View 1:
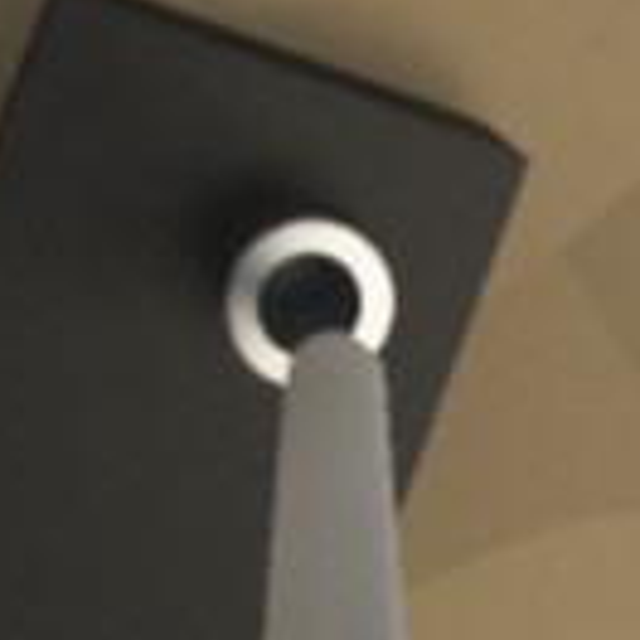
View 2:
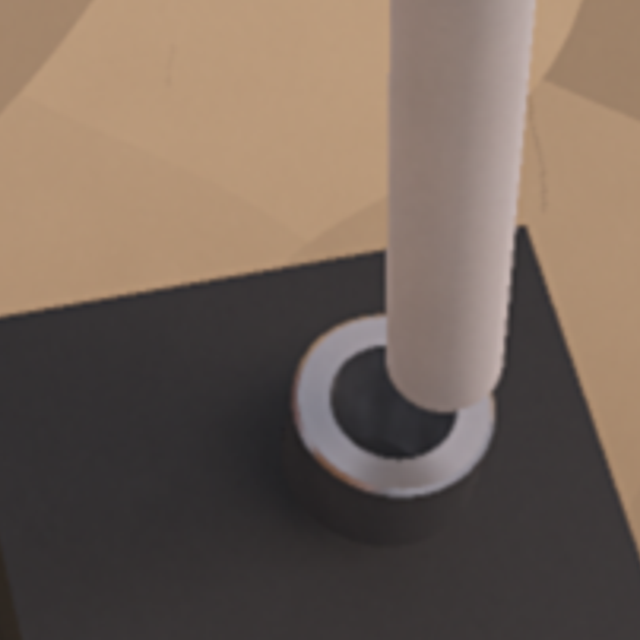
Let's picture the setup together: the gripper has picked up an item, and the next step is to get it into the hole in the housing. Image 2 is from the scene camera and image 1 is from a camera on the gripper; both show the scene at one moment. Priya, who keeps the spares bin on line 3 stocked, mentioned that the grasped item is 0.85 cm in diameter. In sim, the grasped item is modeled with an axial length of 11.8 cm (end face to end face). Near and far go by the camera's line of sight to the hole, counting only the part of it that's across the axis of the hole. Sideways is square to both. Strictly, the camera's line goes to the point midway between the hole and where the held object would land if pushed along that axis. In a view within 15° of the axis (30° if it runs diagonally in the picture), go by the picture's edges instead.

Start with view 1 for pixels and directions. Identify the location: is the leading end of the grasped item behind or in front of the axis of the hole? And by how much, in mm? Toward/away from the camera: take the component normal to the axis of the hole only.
3.1 mm behind
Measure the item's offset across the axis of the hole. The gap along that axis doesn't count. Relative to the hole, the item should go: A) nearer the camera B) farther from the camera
A
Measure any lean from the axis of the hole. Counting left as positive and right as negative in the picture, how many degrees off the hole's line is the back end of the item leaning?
8°
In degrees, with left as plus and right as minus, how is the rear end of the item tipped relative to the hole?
+8°
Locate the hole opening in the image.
(310, 305)
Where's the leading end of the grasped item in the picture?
(334, 380)
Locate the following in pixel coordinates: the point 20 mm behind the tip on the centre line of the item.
(334, 465)
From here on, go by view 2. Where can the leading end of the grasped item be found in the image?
(443, 358)
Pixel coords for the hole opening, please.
(393, 401)
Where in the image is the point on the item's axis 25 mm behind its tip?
(451, 218)
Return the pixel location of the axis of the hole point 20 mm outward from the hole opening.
(426, 279)
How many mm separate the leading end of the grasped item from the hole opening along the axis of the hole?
12.3 mm
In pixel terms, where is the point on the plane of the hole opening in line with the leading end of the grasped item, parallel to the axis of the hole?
(423, 430)
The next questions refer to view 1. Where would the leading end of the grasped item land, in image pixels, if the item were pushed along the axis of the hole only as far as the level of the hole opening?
(315, 339)
